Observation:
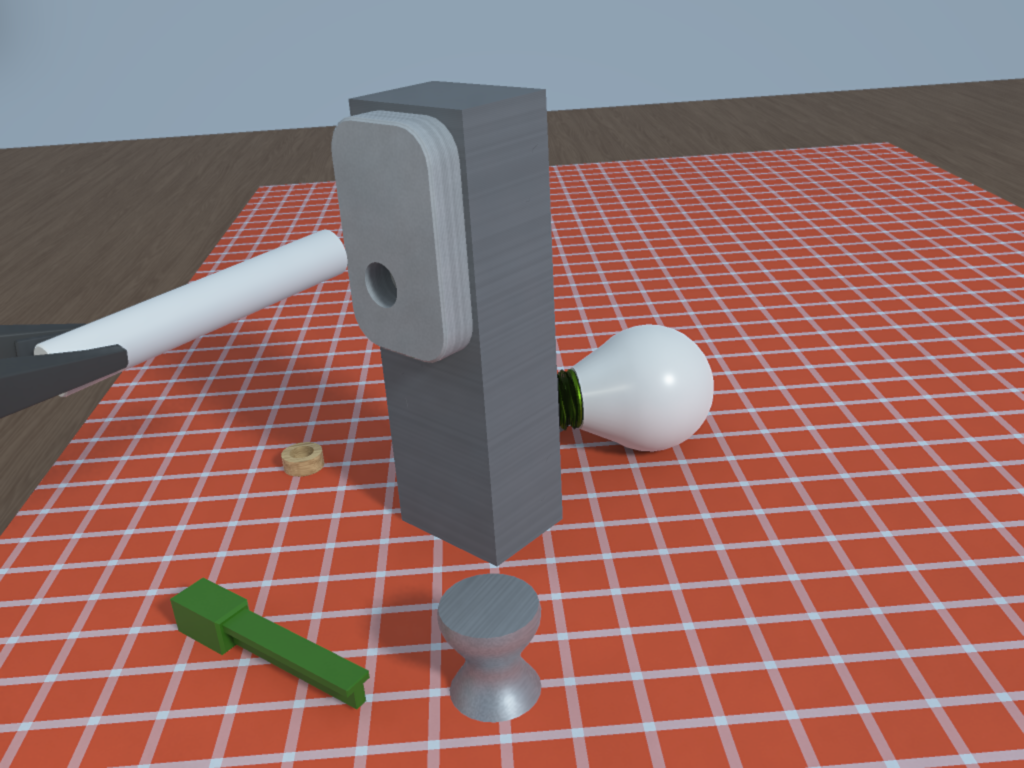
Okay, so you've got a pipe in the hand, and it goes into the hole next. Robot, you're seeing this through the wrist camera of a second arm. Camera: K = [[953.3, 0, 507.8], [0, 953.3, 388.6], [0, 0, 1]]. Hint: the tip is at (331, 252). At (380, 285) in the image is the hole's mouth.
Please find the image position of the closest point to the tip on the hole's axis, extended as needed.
(338, 301)
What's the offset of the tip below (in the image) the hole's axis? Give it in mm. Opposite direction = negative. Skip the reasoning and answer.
-14.7
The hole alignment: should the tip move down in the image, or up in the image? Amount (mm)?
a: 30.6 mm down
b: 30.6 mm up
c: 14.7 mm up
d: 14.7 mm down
d
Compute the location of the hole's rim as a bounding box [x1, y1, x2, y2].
[364, 262, 397, 307]
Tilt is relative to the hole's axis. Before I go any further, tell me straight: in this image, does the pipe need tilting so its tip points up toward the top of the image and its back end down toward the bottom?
No
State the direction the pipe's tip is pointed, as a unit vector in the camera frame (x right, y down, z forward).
[0.65, -0.42, 0.64]
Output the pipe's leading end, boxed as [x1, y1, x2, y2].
[316, 229, 347, 274]
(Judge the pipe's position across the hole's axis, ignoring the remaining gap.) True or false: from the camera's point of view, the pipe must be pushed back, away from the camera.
True
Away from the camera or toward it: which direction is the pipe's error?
Toward the camera.
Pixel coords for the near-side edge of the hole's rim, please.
(394, 280)
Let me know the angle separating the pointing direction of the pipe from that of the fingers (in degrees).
13°
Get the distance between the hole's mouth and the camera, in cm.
31.1 cm
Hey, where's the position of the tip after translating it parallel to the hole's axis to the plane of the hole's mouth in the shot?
(374, 237)
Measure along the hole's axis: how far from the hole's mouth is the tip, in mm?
17.4 mm
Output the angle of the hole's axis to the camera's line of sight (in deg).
53°
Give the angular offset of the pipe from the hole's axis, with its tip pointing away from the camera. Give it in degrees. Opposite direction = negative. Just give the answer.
-1
